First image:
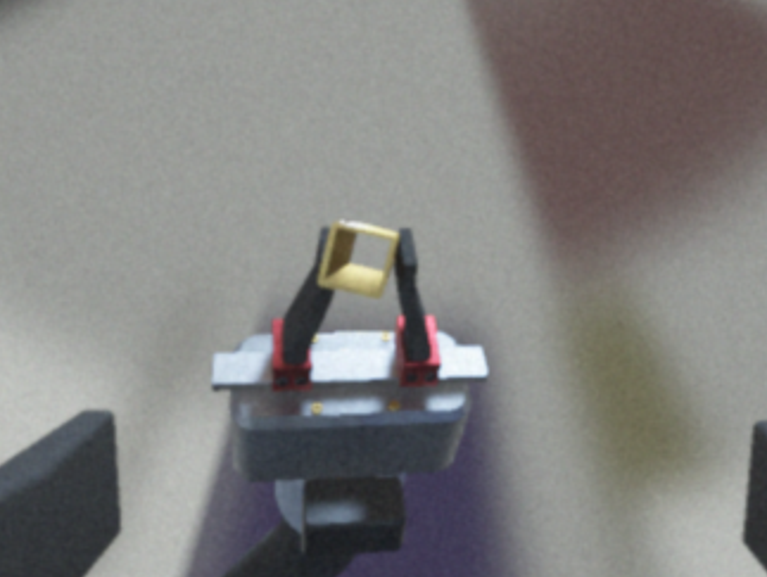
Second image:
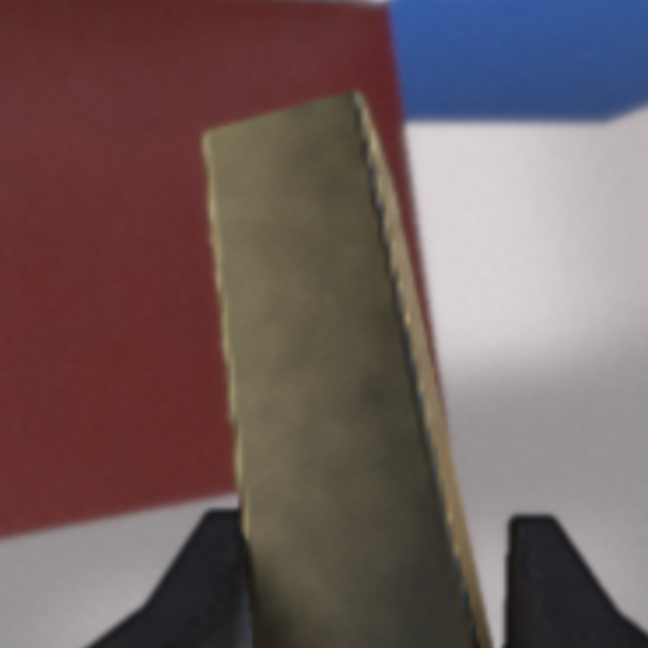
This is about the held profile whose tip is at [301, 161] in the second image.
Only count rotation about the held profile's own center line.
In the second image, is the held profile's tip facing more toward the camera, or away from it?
Away
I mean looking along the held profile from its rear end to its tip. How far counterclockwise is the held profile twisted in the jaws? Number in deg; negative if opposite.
13
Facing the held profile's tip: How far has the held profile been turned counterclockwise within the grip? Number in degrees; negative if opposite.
-13
